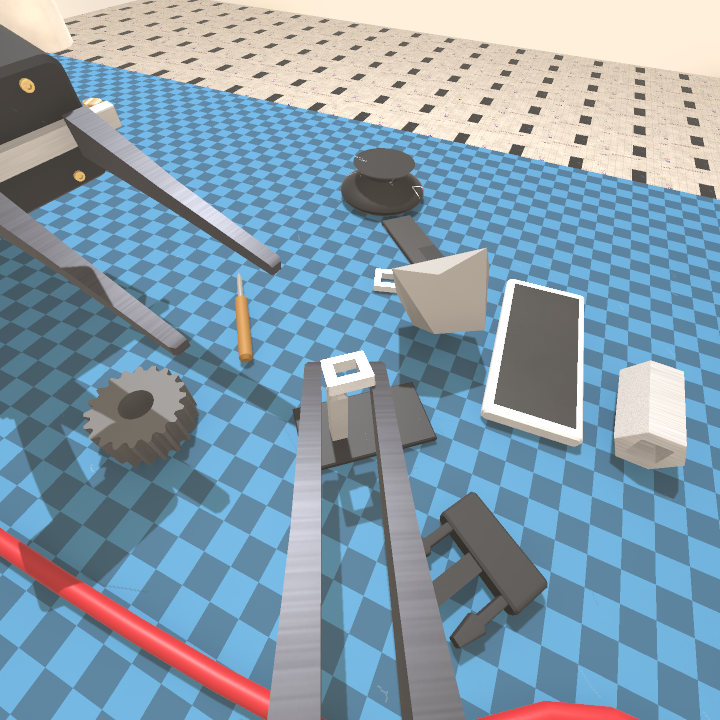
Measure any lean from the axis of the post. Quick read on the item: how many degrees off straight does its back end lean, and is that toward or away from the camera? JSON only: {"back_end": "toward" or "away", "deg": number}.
{"back_end": "away", "deg": 17}

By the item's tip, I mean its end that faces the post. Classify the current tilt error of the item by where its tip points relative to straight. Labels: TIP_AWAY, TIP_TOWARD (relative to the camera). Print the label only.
TIP_TOWARD

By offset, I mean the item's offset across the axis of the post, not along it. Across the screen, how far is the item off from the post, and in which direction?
4.3 mm to the right

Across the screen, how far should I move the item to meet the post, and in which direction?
4.3 mm to the left

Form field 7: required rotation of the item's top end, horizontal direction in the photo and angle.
Right, 7°

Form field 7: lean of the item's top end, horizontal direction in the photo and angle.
Left, 7°

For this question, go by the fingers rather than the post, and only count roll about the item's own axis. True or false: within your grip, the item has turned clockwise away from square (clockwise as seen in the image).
False

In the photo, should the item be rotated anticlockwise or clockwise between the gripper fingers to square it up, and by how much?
It should be rotated 10° clockwise between the fingers.
